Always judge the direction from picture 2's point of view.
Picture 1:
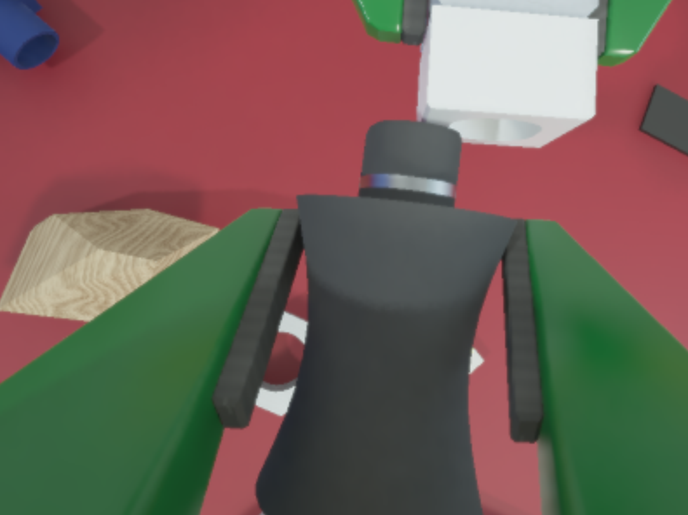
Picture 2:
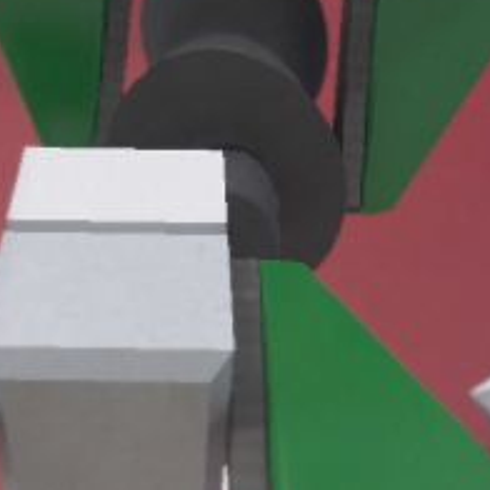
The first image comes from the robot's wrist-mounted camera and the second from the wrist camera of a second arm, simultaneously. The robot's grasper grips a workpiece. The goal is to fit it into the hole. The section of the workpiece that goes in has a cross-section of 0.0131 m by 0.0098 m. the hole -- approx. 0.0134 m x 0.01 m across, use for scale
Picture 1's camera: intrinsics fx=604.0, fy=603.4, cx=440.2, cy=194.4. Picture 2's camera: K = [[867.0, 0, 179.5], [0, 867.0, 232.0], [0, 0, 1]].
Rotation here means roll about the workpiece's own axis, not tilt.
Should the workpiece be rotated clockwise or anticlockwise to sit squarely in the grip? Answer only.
clockwise
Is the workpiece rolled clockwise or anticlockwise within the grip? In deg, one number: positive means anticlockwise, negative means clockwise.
22
